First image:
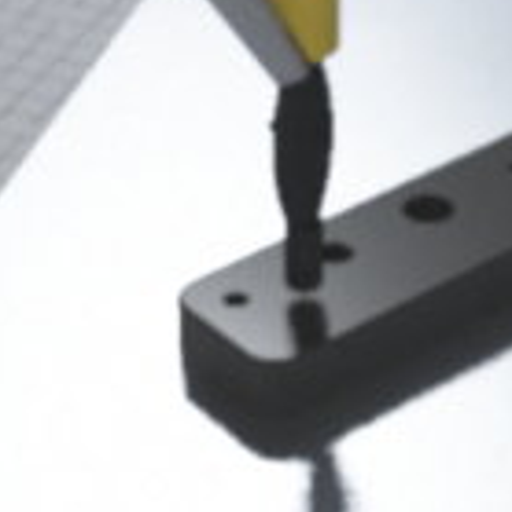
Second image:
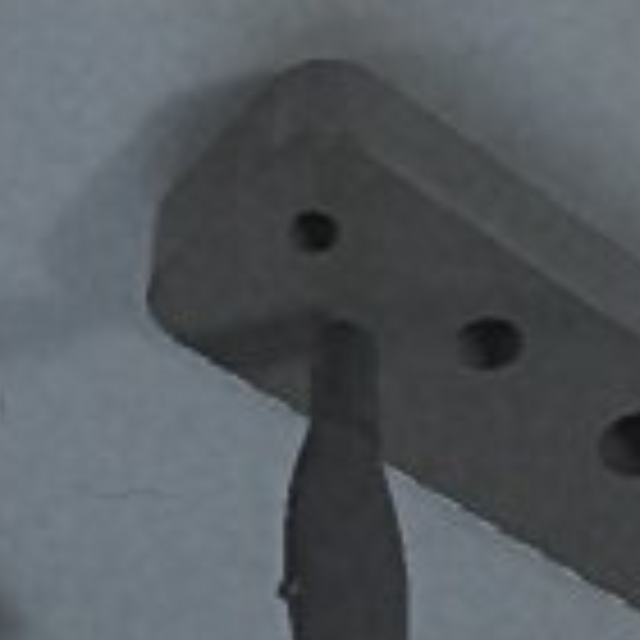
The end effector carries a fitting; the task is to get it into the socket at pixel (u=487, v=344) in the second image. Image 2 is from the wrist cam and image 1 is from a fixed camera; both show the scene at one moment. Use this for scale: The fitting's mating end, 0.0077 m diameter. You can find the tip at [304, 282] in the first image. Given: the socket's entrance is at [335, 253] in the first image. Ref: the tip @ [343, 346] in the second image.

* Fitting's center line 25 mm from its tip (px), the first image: [303, 174]
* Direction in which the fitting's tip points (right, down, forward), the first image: [0.00, 0.90, 0.44]
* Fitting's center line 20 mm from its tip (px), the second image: [345, 478]
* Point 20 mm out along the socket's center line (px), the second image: [500, 474]
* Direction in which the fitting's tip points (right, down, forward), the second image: [0.00, -0.73, 0.68]
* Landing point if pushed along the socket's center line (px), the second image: [342, 325]
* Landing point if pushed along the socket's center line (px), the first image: [304, 297]
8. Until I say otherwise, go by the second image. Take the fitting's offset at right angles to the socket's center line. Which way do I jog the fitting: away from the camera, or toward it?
away
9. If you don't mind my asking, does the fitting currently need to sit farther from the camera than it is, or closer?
farther
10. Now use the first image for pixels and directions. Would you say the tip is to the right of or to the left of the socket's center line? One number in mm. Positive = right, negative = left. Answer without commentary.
-6.1
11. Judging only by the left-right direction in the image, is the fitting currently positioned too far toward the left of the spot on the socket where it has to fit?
Yes
